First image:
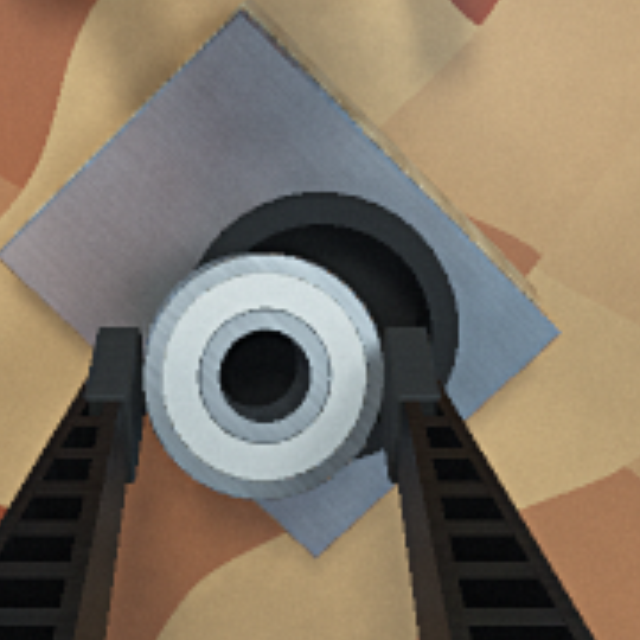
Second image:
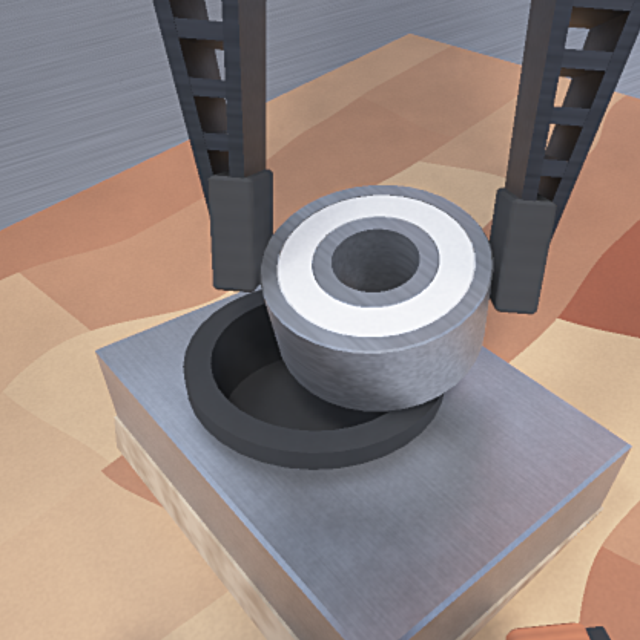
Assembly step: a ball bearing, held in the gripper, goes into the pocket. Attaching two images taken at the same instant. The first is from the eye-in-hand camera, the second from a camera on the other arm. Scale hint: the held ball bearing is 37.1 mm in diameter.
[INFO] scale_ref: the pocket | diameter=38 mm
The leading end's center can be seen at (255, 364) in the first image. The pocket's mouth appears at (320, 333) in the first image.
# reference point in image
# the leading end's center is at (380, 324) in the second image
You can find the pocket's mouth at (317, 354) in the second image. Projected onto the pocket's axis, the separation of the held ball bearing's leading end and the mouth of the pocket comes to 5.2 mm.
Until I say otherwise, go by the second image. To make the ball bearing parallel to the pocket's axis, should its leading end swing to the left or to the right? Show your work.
Leading end at (380, 324)
10 mm back along its center line: (377, 285)
If it were straight, that would be at (384, 276)
The difference has a component of 6.7 px to the left
At about 5.97 px/mm, that's 6.7 / 5.97 = 1.1 mm
Its tail end leans asin(1.1 / 10) = 6° that way, so its leading end points to the right
Answer: left

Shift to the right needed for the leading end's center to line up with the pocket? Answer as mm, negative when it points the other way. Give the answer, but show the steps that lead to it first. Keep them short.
Leading end at (380, 324), pocket at (317, 354)
Gap along the axis ≈ 5.2 mm
Pushed straight in, it lands at (378, 346)
Its miss has a component of 60.7 px to the right
Scale that way ≈ 5.45 px/mm
Offset = 60.7 / 5.45 = 11.1 mm
Answer: -11.1

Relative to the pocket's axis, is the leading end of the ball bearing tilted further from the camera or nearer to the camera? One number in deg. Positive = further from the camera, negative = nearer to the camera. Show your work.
Leading end at (380, 324)
10 mm back along its center line: (377, 285)
If it were straight, that would be at (384, 276)
The difference has a component of 7.2 px nearer to the camera
At about 3.34 px/mm, that's 7.2 / 3.34 = 2.2 mm
Its tail end leans asin(2.2 / 10) = 13° that way, so its leading end points further from the camera
Answer: +13

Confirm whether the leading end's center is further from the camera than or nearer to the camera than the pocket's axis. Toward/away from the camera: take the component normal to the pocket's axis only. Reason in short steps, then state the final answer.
The second image: leading end at (380, 324), pocket at (317, 354)
The first image: leading end at (255, 364), pocket at (320, 333)
Let g be the gap along the axis, d the offset away from the second image's camera, and s the offset to the right in the second image
s ≈ 11.1 mm
In the second image it looks 5.3 mm out along the axis: 0.77 g + 0.64 d - 0.04 s = 5.3
In the first image it looks 3.3 mm out along the axis: 0.31 g + 0.95 d - 0.1 s = 3.3
Solving: g = 4.9 mm, d = 3.0 mm
Answer: further
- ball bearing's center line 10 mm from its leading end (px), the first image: (261, 371)
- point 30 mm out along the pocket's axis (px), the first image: (331, 398)
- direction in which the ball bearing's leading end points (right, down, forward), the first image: [-0.10, 0.07, 0.99]
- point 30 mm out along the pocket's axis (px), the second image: (315, 198)
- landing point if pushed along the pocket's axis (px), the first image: (255, 353)

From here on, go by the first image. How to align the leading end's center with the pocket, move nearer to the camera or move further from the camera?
nearer
